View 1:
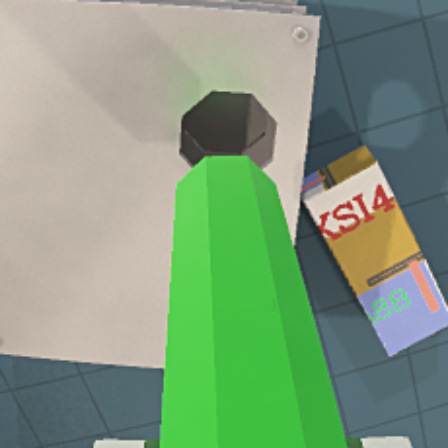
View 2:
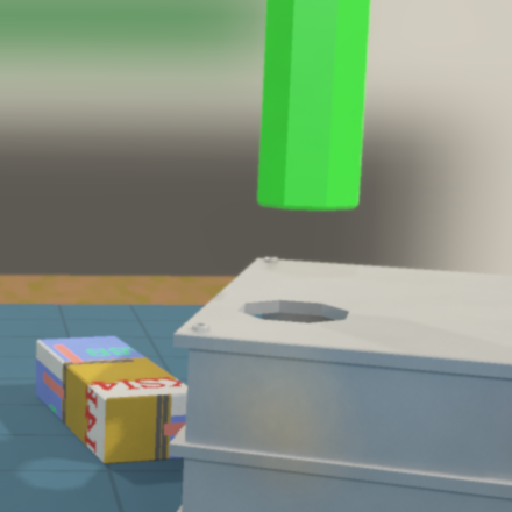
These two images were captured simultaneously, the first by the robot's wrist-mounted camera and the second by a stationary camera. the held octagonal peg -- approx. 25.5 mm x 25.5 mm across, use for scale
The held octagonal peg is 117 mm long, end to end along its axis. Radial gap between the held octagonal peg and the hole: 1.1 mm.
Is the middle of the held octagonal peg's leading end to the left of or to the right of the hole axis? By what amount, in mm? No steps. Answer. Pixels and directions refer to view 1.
left, 2 mm
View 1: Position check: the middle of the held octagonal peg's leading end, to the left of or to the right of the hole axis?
left
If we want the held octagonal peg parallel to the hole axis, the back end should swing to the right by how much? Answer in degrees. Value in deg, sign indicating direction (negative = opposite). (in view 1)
0
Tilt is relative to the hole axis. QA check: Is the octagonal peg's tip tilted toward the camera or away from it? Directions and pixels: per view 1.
The tip is tilted 2° toward the camera.
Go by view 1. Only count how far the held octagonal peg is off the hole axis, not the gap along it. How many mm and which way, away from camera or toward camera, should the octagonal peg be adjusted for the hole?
9 mm toward the camera.
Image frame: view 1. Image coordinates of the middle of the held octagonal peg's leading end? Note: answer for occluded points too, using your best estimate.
[225, 201]
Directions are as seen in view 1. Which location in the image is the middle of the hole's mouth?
[228, 138]
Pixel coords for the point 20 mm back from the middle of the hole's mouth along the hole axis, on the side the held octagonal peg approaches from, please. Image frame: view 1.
[230, 159]
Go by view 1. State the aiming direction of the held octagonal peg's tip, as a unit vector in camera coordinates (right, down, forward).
[0.02, -0.37, 0.93]
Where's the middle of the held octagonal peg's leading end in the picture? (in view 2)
[307, 205]
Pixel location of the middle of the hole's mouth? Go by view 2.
[293, 311]
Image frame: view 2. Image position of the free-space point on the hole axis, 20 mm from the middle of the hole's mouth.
[298, 236]
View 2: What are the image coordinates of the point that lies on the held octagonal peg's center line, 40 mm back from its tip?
[316, 51]
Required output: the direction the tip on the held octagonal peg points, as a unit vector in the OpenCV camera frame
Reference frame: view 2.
[-0.01, 0.98, 0.19]
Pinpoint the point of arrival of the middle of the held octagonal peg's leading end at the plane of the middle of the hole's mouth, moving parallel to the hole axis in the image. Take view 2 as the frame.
[301, 304]
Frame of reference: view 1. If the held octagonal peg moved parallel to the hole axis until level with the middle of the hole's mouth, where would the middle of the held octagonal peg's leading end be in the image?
[222, 168]
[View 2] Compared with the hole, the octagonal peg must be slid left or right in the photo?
Left
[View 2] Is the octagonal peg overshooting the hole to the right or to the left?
right
